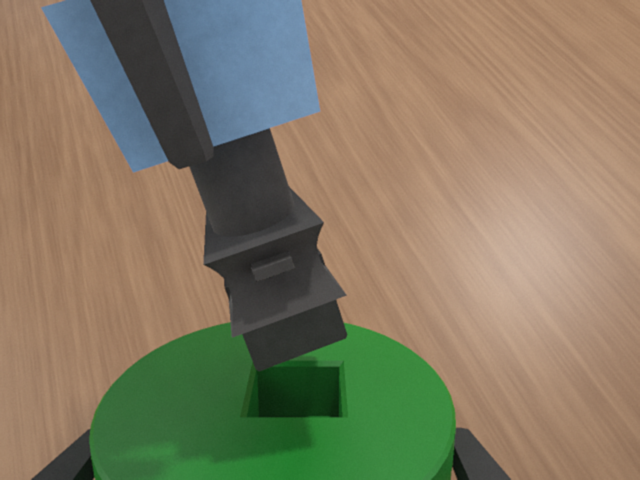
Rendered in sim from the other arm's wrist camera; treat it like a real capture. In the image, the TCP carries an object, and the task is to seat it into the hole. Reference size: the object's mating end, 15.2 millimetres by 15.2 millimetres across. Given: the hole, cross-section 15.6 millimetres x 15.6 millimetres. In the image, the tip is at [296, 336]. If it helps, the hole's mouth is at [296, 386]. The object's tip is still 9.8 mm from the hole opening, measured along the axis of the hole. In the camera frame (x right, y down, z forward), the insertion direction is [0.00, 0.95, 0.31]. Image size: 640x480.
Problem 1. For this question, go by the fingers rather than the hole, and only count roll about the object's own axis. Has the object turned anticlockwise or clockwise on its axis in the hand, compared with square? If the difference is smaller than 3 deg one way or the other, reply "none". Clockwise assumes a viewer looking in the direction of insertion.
anticlockwise
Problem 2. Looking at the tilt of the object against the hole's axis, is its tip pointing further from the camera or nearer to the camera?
nearer
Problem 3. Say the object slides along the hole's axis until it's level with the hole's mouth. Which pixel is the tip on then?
[296, 386]
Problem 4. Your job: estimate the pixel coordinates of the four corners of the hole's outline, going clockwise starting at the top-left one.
[256, 362], [339, 362], [342, 414], [245, 414]
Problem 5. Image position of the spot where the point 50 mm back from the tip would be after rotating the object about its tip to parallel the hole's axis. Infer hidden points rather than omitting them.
[291, 17]
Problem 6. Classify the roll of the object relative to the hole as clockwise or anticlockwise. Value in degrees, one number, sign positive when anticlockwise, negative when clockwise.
11.7
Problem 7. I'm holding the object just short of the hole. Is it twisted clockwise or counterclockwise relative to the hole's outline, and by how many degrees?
Counterclockwise, 11.7 degrees.
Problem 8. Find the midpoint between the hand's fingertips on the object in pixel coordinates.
[239, 136]
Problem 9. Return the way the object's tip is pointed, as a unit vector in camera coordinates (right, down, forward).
[0.29, 0.91, 0.29]
